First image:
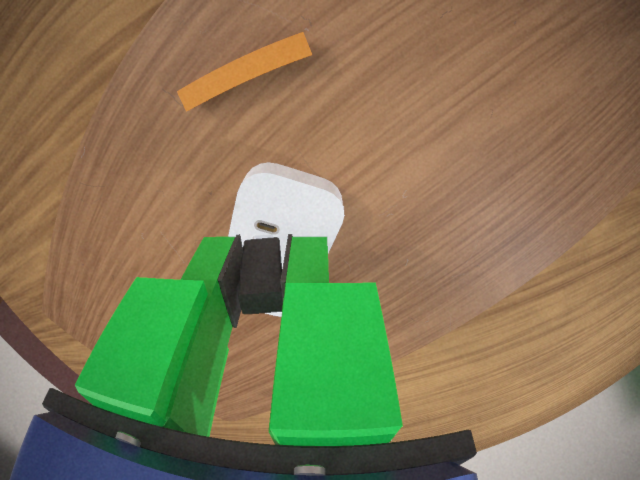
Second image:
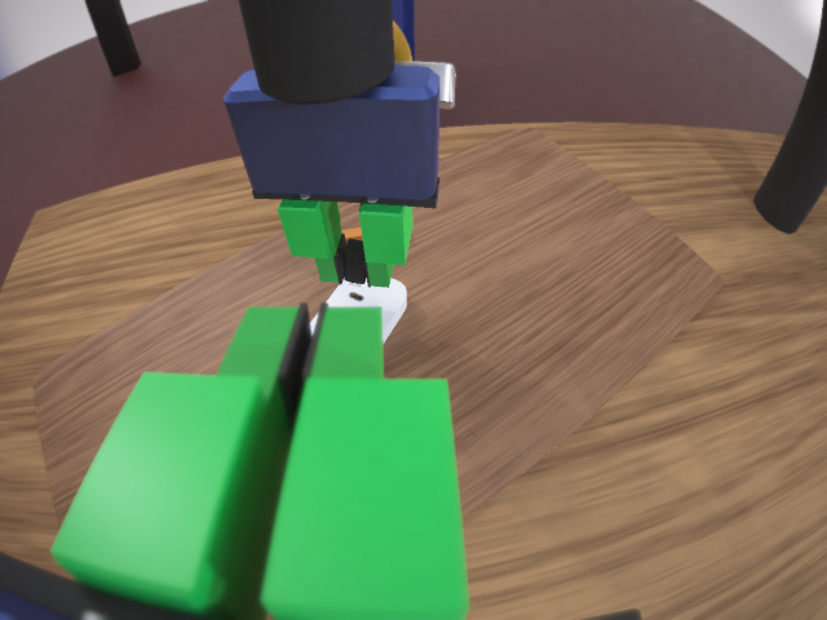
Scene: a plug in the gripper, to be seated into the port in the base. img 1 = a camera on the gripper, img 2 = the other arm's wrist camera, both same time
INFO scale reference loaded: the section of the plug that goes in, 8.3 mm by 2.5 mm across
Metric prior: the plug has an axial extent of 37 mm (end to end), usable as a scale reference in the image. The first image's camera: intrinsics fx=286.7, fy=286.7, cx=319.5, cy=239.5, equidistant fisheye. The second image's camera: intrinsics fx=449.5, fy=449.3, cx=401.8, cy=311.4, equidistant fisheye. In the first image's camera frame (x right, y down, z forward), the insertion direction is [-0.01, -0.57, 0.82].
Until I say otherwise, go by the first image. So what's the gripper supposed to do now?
Tilt the plug's tail end 7 deg left and 5 deg to the far side, pivoting on its tip. Turn it 20 deg clockwise, as seen from its tail end. Shift the plug 0.5 mm right and 1.6 mm to the far side. Then guide it straight in.
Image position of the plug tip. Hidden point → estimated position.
x=262, y=237
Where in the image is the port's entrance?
x=266, y=227
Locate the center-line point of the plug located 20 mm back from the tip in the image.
x=262, y=268
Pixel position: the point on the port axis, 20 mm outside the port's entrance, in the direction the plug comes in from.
x=259, y=256
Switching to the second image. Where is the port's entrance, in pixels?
x=356, y=296
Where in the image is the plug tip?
x=355, y=285
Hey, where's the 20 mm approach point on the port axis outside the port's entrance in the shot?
x=352, y=277
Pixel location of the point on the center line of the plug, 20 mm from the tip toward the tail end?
x=356, y=264
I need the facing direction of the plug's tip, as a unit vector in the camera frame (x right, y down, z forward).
[-0.13, 0.58, 0.81]
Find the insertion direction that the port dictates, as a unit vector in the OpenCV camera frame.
[0.02, 0.56, 0.83]
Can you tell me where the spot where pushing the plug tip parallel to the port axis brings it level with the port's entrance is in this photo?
x=356, y=294
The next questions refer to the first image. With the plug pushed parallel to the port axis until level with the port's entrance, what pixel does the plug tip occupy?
x=266, y=223
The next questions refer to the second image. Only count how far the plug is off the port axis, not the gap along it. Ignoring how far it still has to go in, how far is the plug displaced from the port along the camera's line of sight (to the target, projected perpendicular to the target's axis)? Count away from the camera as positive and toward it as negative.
+1.6 mm
